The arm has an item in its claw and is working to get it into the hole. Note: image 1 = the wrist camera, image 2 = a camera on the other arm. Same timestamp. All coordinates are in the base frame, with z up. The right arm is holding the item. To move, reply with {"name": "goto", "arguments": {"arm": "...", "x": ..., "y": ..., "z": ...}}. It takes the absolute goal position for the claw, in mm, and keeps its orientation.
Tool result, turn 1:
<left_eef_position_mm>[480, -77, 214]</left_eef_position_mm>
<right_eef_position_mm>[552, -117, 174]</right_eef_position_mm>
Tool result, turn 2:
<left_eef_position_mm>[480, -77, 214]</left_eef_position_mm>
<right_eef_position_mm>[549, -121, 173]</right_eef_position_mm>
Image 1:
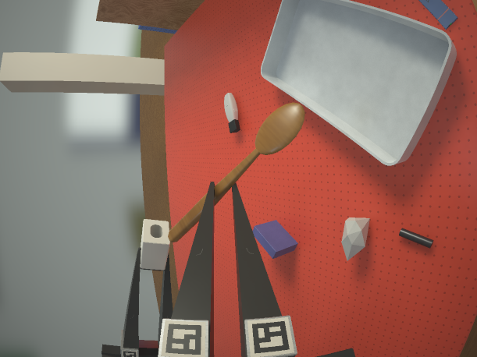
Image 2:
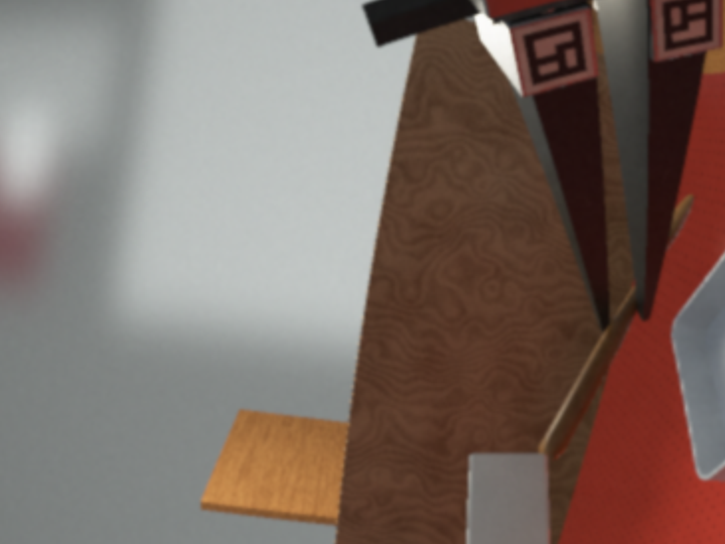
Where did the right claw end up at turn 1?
[552, -117, 174]
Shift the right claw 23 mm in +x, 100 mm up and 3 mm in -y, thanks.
{"name": "goto", "arguments": {"arm": "right", "x": 572, "y": -124, "z": 273}}
